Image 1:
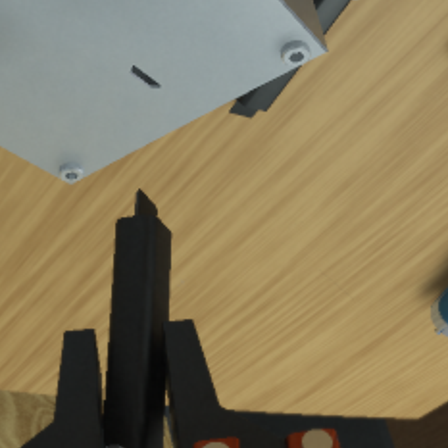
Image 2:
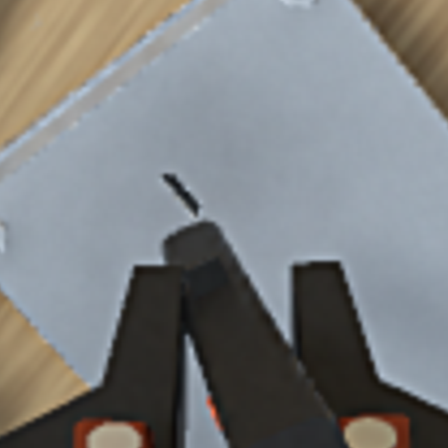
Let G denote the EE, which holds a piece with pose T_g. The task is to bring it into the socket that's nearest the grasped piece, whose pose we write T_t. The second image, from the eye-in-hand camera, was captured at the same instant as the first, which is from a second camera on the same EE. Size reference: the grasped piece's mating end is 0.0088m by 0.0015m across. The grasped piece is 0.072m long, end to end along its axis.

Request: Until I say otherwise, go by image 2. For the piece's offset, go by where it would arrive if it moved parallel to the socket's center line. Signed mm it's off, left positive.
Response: -1.9 mm

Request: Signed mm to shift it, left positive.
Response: 1.9 mm

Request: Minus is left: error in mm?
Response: 1.9 mm

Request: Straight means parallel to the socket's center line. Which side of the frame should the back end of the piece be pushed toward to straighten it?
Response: Left

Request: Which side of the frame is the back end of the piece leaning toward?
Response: Right

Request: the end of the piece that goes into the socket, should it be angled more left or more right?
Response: right

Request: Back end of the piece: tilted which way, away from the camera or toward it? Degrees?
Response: Toward the camera, 4°

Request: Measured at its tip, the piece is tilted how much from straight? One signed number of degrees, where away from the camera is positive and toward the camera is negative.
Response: +4°

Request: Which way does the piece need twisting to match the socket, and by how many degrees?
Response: Counterclockwise, 16°

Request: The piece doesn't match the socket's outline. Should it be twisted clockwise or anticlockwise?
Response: anticlockwise
